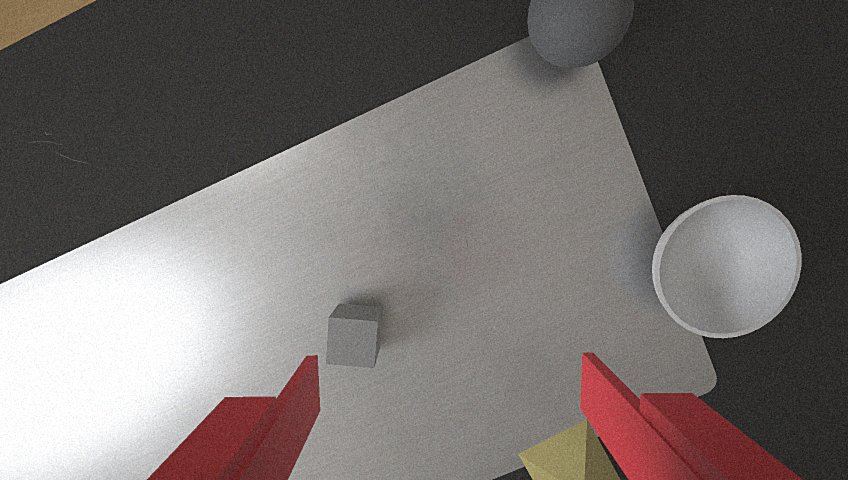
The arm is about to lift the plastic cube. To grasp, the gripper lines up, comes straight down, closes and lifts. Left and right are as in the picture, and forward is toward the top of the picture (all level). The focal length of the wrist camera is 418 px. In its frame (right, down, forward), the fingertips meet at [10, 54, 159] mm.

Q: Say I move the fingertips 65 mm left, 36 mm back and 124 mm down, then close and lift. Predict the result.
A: It's held firmly, and lifts cleanly.

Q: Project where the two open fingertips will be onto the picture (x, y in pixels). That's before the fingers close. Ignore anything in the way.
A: [273, 347] and [417, 345]

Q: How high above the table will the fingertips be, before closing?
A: 9 mm

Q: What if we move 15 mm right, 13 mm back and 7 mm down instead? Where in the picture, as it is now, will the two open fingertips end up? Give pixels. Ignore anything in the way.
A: [361, 403] and [608, 401]

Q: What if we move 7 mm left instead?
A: [300, 381] and [560, 379]

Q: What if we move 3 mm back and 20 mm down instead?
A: [332, 366] and [564, 363]

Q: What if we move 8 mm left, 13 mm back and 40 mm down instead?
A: [324, 367] and [531, 365]

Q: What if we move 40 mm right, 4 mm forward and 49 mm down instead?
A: [424, 327] and [625, 325]

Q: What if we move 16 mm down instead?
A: [329, 364] and [566, 362]

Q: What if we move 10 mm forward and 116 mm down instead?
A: [364, 284] and [516, 283]

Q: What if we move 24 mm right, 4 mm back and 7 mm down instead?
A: [385, 383] and [635, 380]
